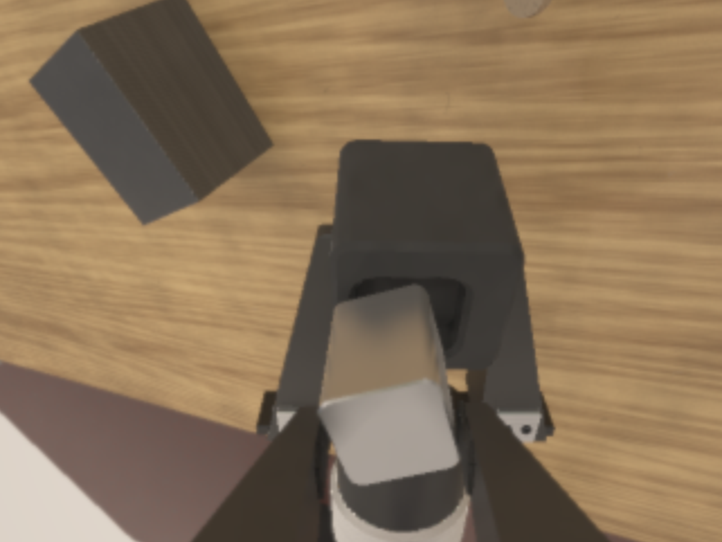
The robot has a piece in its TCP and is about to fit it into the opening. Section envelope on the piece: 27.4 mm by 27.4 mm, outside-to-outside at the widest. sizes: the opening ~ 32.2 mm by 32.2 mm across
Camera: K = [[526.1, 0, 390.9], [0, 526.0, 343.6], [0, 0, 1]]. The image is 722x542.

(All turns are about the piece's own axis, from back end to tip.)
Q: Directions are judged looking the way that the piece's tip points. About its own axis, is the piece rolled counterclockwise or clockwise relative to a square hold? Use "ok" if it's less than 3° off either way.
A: Counterclockwise
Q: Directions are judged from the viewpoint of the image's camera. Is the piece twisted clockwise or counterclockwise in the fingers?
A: Counterclockwise
